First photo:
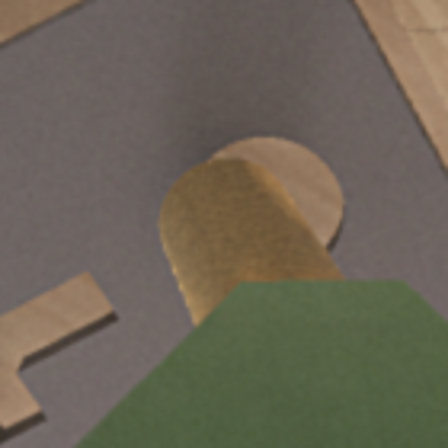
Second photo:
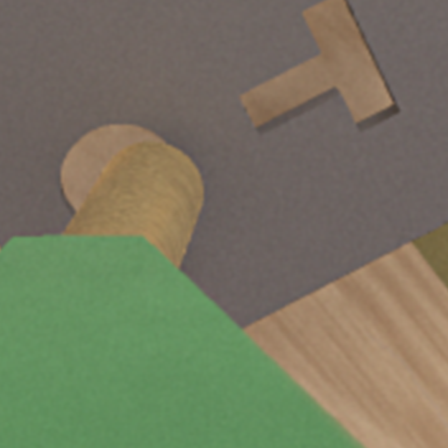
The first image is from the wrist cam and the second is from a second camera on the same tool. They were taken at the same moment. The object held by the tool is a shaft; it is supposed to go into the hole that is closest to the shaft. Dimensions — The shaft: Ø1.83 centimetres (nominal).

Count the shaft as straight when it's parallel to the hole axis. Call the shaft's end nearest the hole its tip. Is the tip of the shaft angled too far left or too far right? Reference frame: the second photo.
Too far right

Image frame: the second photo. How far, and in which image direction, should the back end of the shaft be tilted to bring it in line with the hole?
11° to the right

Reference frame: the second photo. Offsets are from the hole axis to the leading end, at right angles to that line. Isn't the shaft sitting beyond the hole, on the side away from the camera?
Yes

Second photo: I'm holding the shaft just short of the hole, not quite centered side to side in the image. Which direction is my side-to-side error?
Rightward.
